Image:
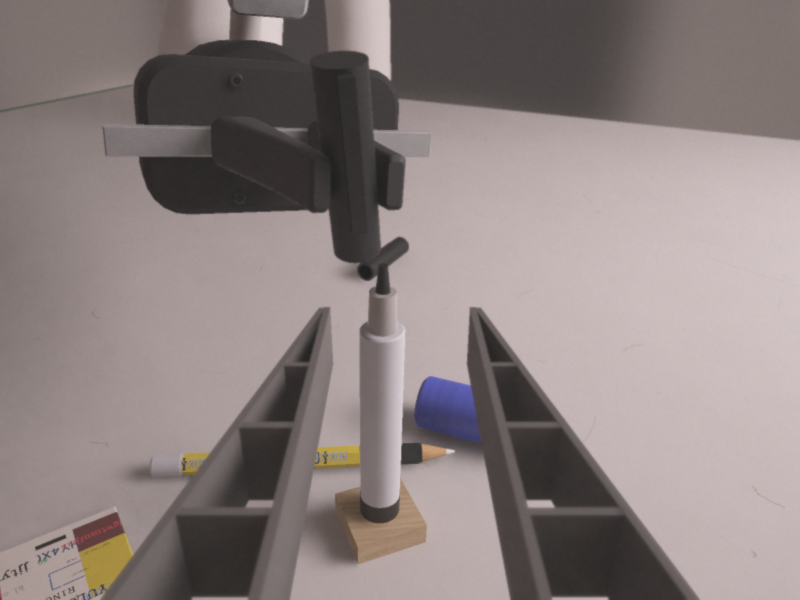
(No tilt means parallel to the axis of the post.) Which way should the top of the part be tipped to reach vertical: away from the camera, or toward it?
away
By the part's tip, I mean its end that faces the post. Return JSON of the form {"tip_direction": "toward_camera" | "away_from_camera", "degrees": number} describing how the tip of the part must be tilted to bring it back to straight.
{"tip_direction": "toward_camera", "degrees": 10}
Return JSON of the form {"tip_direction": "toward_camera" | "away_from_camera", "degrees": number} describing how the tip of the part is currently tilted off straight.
{"tip_direction": "away_from_camera", "degrees": 10}
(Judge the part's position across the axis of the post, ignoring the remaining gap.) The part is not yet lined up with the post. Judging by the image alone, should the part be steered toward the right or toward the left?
Toward the right
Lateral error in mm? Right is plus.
-8.2 mm
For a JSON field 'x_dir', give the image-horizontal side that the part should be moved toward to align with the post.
right
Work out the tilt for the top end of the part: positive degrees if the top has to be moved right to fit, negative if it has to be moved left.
+4°
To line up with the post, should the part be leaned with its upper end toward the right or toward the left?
Its upper end should be leaned toward the right.
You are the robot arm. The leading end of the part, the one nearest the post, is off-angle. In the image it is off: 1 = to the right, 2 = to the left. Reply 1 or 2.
1
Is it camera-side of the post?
Yes.
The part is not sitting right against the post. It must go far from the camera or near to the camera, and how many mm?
Far from the camera, by 6.1 mm.
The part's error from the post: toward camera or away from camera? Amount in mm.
Toward camera, 6.1 mm.
